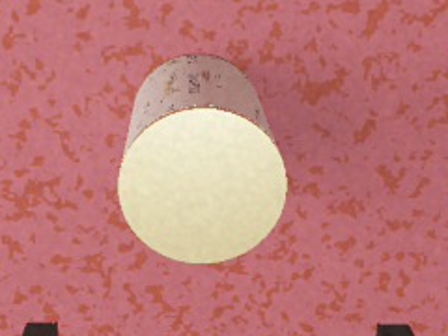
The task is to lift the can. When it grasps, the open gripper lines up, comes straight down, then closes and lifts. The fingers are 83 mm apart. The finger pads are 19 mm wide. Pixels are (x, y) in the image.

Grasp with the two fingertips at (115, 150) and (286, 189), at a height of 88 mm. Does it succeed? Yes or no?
Yes
